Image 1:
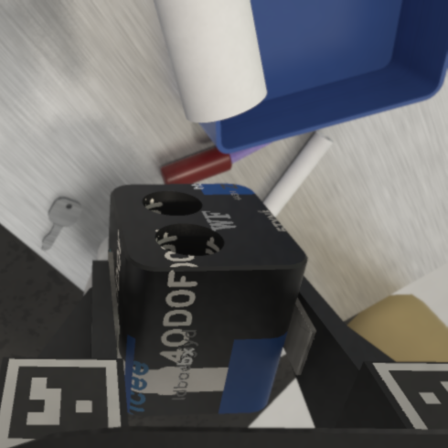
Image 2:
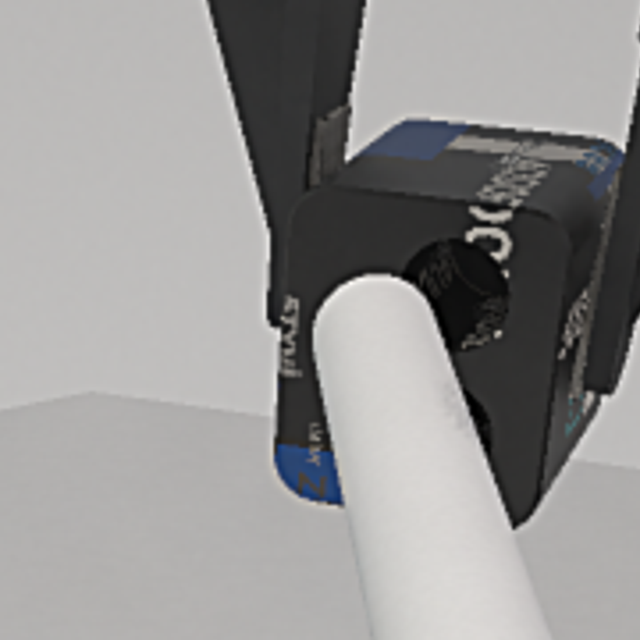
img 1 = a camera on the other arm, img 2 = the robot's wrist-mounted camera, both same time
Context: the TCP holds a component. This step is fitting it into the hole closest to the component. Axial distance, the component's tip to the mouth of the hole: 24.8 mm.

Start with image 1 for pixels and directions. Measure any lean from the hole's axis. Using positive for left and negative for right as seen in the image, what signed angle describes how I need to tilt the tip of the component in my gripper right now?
20.8°

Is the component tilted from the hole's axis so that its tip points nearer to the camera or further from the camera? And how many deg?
further, 6.9°

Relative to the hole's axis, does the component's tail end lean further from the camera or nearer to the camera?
nearer

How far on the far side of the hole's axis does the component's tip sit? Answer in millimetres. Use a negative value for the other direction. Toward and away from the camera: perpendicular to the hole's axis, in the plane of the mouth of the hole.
-2

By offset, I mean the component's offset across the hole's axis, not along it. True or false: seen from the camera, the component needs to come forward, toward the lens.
False

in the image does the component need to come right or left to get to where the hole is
left
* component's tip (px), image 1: (224, 103)
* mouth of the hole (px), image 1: (189, 238)
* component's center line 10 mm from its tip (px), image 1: (209, 37)
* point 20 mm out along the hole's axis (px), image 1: (204, 129)
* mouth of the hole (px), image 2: (453, 296)
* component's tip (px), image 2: (373, 336)
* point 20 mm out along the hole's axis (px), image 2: (402, 351)
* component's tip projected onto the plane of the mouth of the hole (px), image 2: (439, 269)
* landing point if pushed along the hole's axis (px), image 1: (203, 245)
